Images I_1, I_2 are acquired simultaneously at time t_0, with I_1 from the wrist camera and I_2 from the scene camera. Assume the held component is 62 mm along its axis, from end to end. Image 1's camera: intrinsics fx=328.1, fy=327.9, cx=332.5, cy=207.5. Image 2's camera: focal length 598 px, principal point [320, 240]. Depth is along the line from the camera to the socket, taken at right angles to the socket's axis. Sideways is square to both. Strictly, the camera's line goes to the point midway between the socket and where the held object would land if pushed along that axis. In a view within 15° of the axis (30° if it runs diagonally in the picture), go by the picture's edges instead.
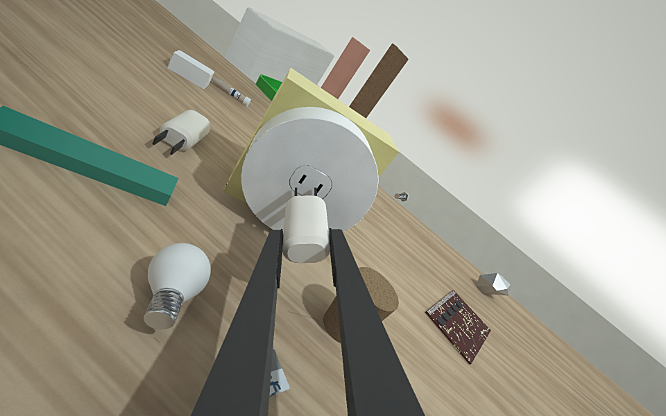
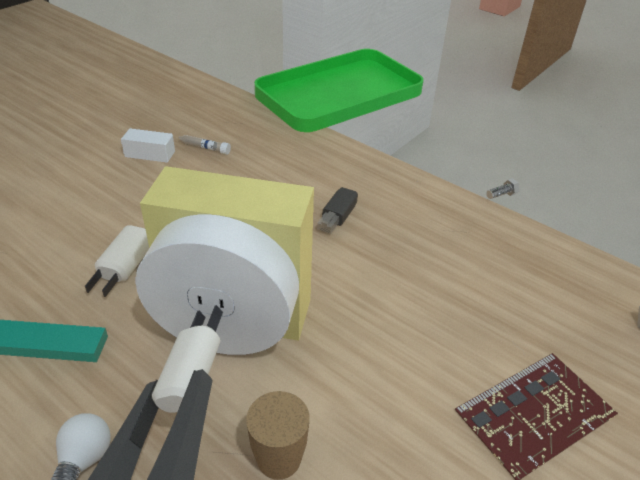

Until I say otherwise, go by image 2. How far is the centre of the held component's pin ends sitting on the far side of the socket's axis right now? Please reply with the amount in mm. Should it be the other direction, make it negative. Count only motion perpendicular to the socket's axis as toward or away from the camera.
+5.7
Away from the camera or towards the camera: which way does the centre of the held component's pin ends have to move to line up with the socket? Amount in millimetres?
5.7 mm towards
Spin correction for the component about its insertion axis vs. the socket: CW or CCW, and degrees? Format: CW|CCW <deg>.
CW 32
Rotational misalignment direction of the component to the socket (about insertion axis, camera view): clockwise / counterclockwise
counterclockwise
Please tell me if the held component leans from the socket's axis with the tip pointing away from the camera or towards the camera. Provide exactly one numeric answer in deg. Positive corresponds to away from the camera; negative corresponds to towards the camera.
+1
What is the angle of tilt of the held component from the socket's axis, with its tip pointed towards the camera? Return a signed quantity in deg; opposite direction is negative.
-1
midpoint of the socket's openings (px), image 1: [310, 183]
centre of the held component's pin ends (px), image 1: [305, 191]
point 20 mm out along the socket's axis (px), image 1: [310, 199]
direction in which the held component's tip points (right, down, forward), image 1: [-0.07, -0.54, 0.84]
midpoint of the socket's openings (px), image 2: [210, 301]
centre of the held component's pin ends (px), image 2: [210, 310]
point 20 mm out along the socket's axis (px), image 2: [198, 328]
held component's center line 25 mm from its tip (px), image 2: [196, 345]
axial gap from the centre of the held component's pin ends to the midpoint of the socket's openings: 1.5 mm
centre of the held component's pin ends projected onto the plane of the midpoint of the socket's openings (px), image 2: [211, 309]
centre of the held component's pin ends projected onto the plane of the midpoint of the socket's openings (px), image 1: [305, 190]
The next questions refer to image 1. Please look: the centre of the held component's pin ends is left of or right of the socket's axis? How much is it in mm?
3.2 mm left
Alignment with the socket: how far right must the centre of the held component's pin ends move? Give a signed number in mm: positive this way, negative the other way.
+3.2
